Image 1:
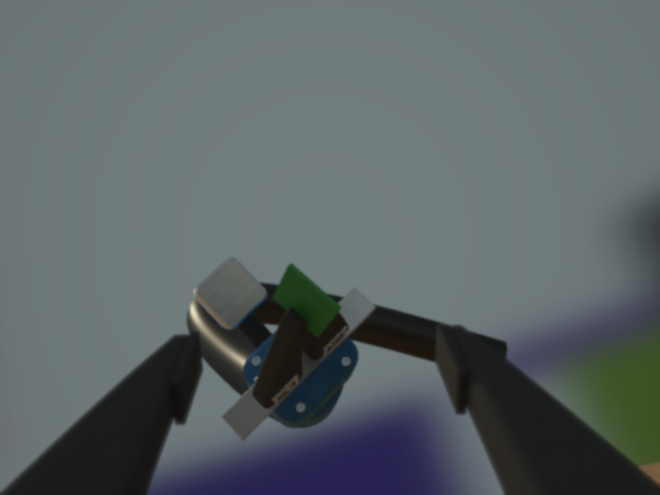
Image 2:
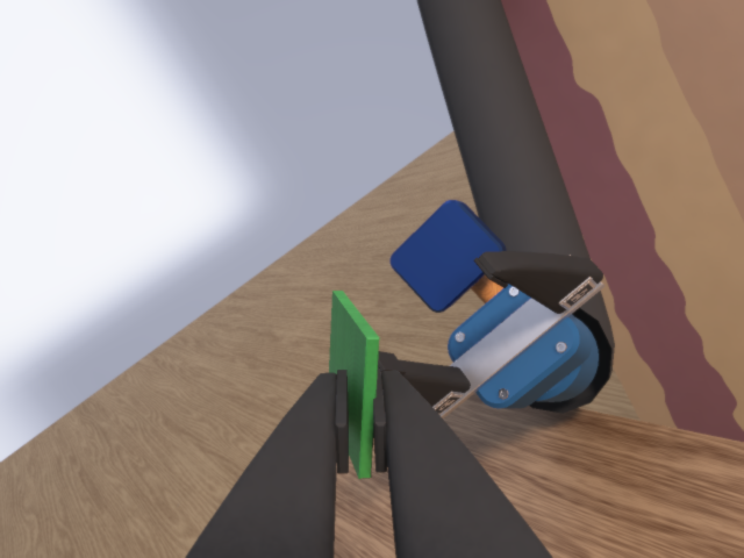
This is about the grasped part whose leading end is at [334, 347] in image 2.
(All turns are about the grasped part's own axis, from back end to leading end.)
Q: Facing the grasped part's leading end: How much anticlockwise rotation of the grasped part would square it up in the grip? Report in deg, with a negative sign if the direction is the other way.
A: -4.7
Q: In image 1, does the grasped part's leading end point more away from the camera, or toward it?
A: toward
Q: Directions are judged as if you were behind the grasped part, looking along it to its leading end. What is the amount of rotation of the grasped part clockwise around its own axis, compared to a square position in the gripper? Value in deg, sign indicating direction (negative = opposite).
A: 4.7
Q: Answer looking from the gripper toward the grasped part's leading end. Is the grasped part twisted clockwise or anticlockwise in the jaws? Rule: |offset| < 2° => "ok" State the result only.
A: clockwise
